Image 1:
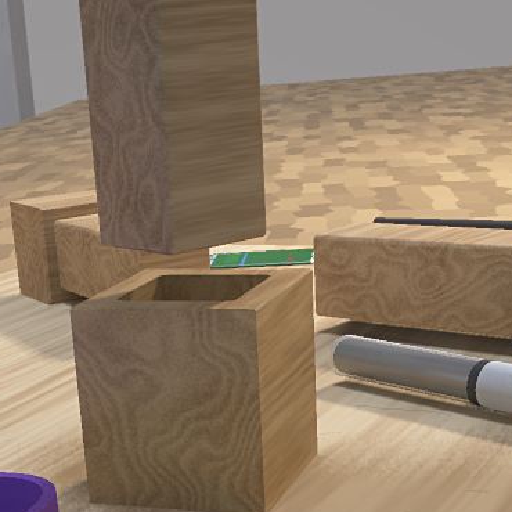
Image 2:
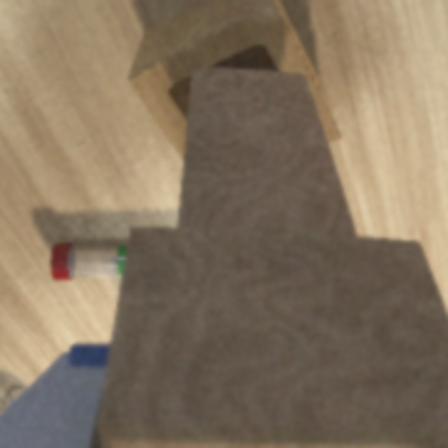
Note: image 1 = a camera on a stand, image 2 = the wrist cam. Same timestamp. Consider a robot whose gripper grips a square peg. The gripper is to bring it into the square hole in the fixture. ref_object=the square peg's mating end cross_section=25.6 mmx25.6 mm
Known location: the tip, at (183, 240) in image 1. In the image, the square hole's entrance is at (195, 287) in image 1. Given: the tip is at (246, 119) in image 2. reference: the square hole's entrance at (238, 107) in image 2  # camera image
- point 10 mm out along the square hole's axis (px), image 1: (191, 239)
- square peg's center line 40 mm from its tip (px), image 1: (169, 34)
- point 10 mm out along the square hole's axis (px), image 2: (239, 123)
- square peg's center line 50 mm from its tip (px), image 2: (257, 240)
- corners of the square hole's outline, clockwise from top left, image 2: (165, 88), (262, 41), (307, 128), (216, 168)
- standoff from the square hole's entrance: 9.8 mm
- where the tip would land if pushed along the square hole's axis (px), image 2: (244, 103)
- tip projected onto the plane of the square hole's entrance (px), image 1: (186, 287)
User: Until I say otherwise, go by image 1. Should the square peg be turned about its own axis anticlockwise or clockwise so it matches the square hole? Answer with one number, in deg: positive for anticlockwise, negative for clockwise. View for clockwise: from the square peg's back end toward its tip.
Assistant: 31
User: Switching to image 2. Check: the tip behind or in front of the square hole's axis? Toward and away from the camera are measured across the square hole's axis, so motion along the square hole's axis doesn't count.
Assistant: in front
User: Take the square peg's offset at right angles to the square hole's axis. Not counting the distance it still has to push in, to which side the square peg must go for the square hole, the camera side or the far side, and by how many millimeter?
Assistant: To the far side, 1.0 mm.
